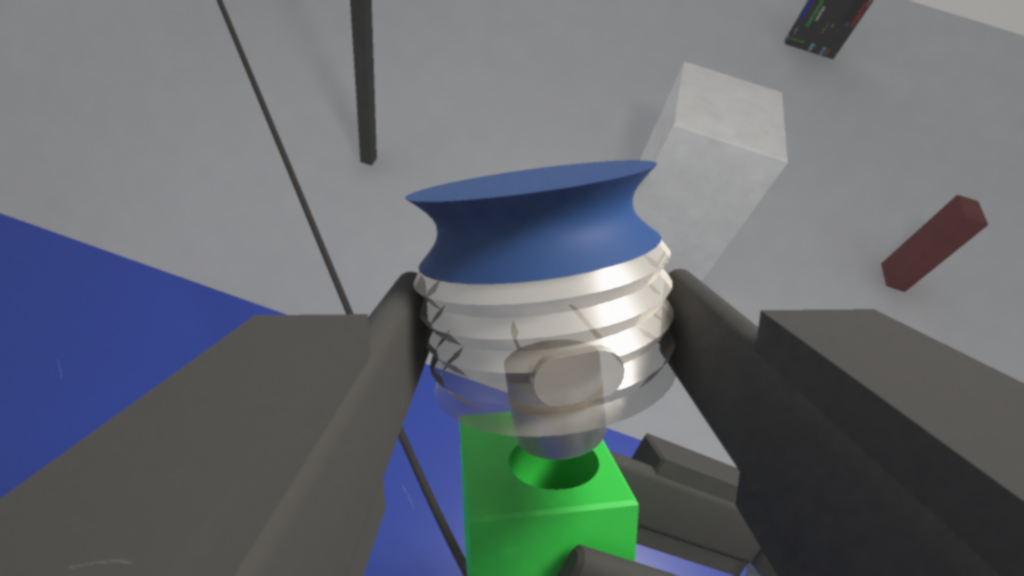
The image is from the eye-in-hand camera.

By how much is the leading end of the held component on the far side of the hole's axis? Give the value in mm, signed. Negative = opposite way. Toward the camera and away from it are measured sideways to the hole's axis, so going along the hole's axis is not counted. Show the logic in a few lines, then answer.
Leading end at x=560, y=433, hole at x=553, y=460
Gap along the axis ≈ 11.7 mm
Pushed straight in, it lands at x=559, y=473
Its miss has a component of 12.2 px toward the camera
Scale that way ≈ 2.28 px/mm
Offset = 12.2 / 2.28 = 5.4 mm
So: -5.4

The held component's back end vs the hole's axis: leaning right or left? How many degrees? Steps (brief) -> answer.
Leading end at x=560, y=433
50 mm back along its center line: x=536, y=241
If it were straight, that would be at x=564, y=239
The difference has a component of 27.2 px left
At about 4.41 px/mm, that's 27.2 / 4.41 = 6.2 mm
Its back end leans asin(6.2 / 50) = 7° that way, so its leading end points right
So: 7° left
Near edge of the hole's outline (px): x=552, y=489
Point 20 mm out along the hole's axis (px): x=554, y=393
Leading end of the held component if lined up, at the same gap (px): x=554, y=421
